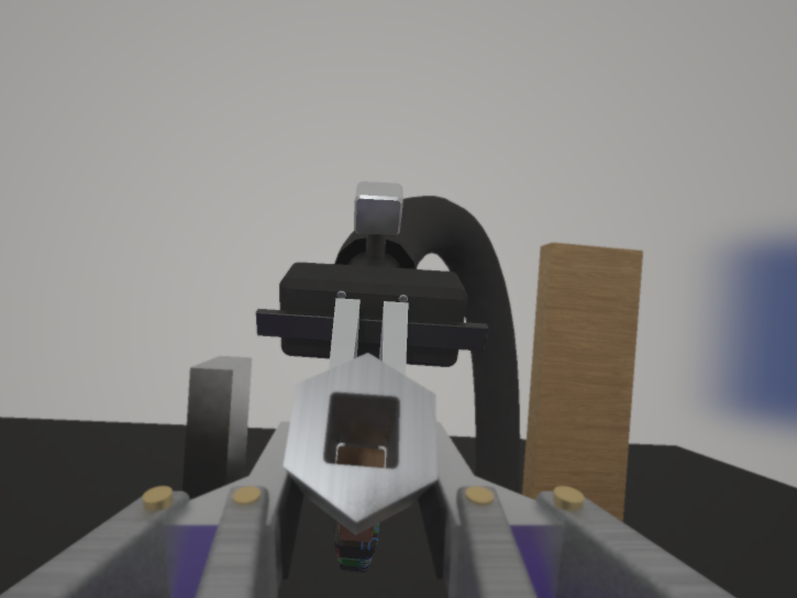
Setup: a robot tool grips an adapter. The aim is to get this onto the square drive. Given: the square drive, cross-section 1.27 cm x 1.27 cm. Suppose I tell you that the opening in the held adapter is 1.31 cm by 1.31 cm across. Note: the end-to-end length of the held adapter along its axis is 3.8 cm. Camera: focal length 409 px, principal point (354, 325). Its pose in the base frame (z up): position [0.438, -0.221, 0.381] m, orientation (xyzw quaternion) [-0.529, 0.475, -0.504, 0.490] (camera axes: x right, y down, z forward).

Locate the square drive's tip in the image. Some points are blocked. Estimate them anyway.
(359, 471)

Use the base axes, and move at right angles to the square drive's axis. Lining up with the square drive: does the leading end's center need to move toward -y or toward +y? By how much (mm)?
+y, 0.1 mm

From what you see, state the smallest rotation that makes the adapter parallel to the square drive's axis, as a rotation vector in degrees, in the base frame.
[0, 5, 0]

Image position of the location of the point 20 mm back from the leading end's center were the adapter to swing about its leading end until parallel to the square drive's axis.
(361, 443)

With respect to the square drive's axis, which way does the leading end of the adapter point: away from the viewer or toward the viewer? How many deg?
Away, 5°

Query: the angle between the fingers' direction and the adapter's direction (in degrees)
42°

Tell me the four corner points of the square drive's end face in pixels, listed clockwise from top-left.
(338, 445), (385, 449), (383, 499), (333, 494)

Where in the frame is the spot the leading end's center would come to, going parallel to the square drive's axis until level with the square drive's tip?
(360, 471)

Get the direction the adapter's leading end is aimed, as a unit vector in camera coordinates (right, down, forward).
[0.00, 0.50, 0.87]

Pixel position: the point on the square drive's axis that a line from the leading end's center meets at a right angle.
(359, 469)

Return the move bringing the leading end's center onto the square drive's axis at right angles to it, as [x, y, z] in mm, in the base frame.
[0.0, 0.1, 0.0]

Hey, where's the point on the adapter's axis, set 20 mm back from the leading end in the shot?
(361, 451)

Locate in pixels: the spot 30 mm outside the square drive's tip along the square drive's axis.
(362, 428)
